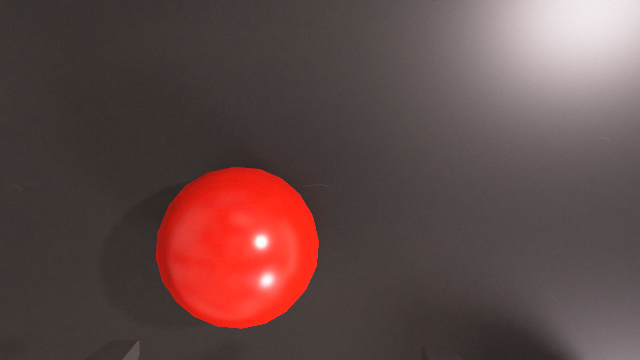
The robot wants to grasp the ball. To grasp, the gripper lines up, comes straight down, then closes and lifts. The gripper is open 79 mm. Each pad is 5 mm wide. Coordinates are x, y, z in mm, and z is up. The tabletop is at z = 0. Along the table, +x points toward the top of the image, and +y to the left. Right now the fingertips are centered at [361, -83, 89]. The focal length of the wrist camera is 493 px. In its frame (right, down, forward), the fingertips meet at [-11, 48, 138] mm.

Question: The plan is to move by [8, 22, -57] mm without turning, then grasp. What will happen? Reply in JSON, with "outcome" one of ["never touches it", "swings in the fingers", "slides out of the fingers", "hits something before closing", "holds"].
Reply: {"outcome": "holds"}

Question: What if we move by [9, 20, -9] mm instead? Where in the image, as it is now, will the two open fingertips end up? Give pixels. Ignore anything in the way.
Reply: [81, 303] and [349, 308]

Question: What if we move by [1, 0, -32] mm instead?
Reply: [172, 301] and [403, 305]

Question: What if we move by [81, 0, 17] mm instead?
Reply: [93, 41] and [447, 47]

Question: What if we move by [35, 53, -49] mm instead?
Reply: [39, 194] and [254, 198]
